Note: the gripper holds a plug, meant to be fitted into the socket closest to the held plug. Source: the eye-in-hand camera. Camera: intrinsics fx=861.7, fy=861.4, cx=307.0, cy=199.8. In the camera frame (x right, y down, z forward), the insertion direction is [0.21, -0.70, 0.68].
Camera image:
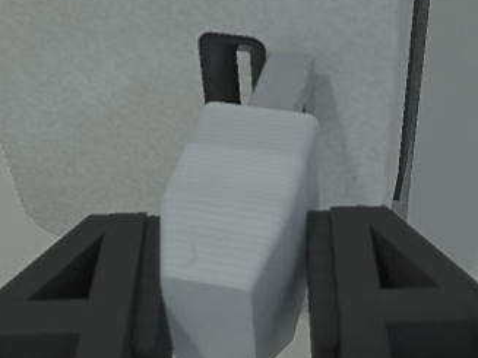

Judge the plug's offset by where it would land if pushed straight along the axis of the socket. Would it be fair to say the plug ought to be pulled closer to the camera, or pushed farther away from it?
pushed

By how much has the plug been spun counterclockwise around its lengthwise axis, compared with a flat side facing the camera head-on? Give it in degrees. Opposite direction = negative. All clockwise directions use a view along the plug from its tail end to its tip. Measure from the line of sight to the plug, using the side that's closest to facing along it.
16

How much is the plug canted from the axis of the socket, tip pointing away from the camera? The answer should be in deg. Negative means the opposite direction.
1
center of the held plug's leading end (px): (293, 99)
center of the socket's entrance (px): (235, 91)
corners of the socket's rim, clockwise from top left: (207, 40), (255, 46), (261, 139), (217, 133)
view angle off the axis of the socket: 42°
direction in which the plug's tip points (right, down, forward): [0.20, -0.68, 0.70]
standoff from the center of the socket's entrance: 2 mm
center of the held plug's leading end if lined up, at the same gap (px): (230, 103)
